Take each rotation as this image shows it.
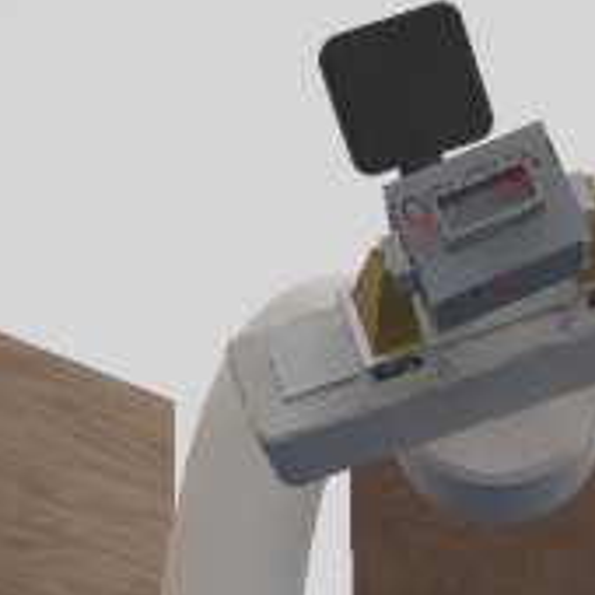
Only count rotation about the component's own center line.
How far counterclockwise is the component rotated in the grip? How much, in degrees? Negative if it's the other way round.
4
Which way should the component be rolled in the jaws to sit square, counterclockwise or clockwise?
clockwise
